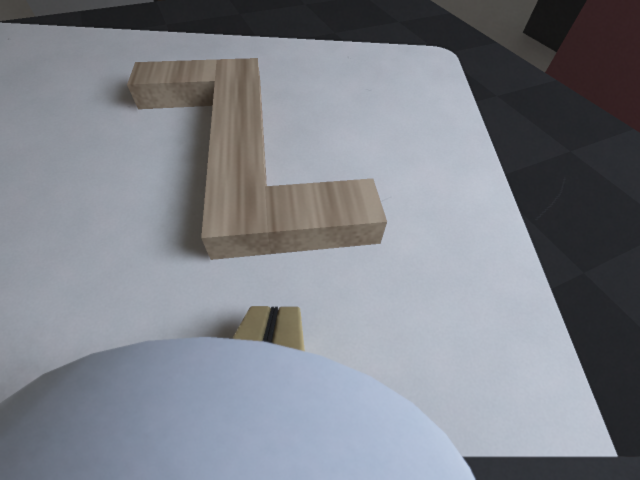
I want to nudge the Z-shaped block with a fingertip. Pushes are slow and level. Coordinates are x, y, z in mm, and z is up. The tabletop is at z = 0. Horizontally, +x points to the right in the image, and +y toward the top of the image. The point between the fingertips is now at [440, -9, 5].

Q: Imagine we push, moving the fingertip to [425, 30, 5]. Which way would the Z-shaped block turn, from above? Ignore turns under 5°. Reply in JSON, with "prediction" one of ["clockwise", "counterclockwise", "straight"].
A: {"prediction": "straight"}
